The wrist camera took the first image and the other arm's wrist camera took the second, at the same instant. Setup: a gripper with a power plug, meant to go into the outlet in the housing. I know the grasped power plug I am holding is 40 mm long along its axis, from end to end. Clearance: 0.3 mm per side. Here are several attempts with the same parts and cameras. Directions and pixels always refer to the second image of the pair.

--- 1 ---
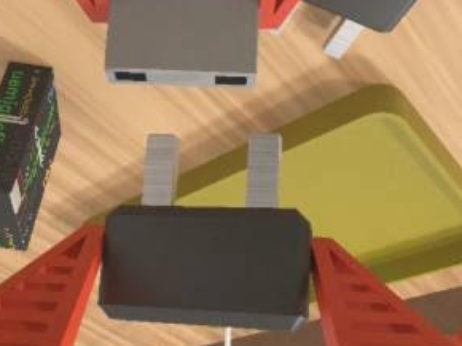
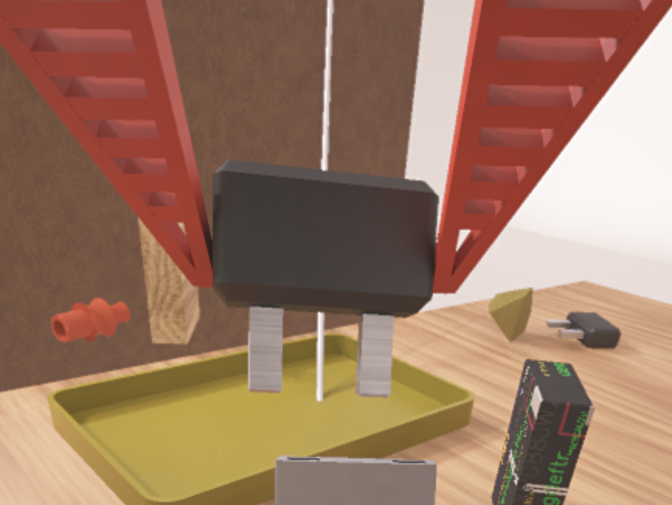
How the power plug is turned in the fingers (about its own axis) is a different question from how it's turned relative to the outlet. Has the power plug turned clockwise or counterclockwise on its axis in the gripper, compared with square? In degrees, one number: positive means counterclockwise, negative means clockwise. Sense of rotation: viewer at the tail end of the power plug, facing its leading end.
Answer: 12

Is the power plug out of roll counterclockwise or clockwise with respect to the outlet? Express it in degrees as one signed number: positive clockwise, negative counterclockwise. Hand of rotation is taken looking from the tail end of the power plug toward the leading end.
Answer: -12

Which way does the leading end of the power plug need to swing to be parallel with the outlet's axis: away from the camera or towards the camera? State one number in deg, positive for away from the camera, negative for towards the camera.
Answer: 0

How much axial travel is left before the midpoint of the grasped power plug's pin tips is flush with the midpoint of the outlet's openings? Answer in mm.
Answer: 13.1 mm

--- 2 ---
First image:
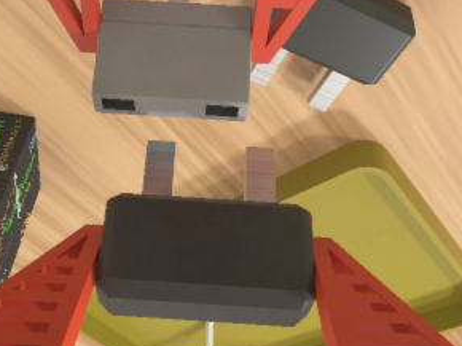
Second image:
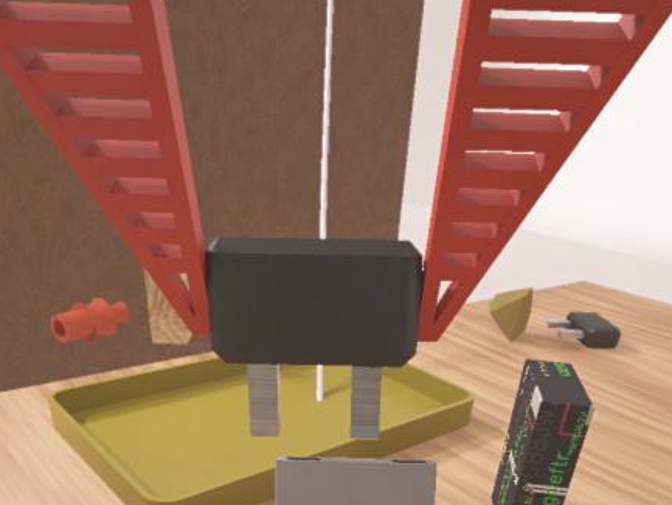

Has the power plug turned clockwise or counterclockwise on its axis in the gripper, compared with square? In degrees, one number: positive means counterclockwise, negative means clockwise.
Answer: -2

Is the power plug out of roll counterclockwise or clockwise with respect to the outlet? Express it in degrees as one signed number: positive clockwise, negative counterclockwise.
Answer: 0

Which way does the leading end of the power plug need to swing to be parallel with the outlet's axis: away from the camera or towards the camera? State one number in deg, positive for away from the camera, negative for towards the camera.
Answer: -13

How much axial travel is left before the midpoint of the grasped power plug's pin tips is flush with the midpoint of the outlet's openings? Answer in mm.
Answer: 4.1 mm

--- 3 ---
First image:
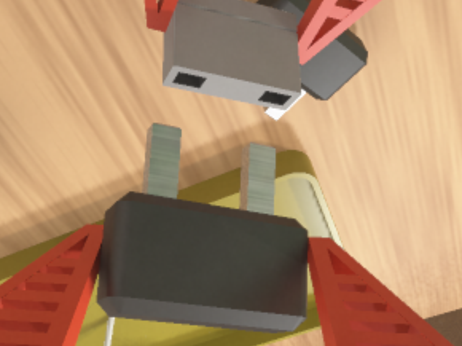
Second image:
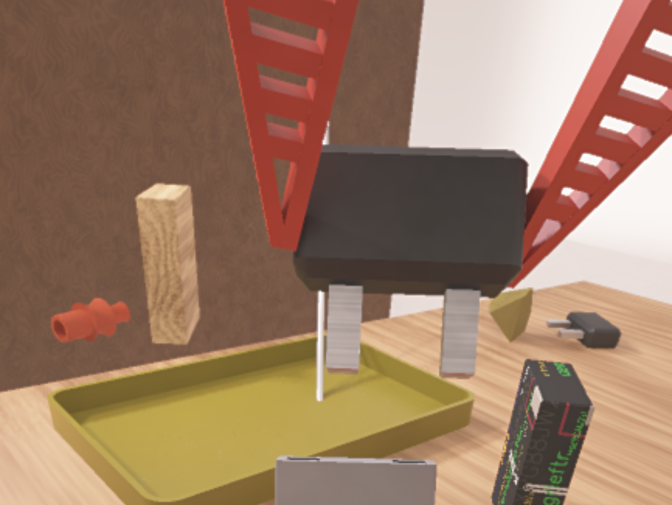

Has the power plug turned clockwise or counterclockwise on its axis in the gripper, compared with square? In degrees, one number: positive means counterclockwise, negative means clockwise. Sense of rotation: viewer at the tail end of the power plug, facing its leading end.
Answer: -22

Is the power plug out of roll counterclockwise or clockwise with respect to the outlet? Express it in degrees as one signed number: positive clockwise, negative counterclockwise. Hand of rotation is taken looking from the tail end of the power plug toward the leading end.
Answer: 1

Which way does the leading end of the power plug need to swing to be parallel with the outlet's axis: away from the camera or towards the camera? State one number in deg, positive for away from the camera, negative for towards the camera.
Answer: 7

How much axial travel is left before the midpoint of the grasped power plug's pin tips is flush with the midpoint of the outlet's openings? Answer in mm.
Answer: 17.2 mm

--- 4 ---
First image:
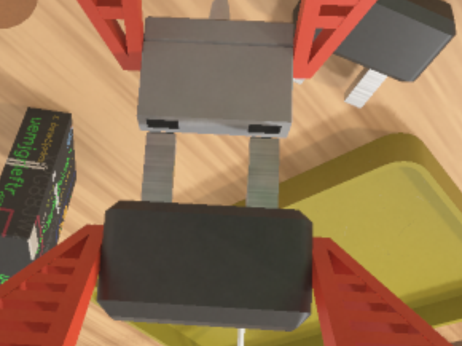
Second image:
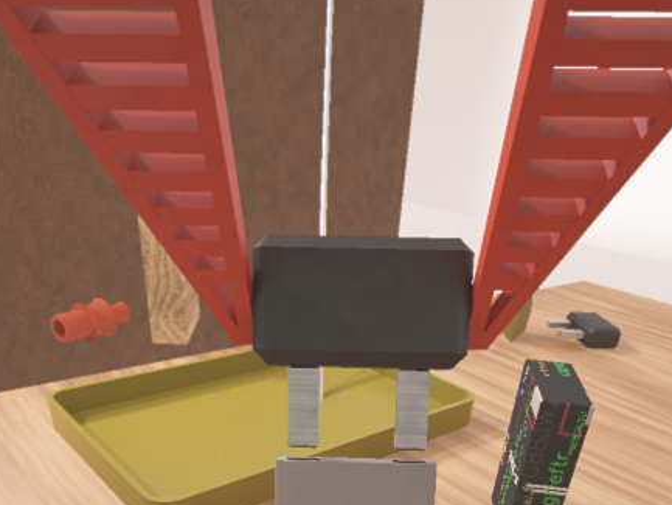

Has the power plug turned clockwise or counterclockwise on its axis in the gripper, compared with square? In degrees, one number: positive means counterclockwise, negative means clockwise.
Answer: 0

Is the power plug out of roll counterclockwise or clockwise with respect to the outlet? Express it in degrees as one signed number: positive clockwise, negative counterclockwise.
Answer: 0

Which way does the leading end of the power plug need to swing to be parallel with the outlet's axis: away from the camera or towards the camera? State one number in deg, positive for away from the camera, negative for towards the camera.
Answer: 0

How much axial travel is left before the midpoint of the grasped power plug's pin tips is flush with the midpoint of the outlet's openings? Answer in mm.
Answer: 2.4 mm
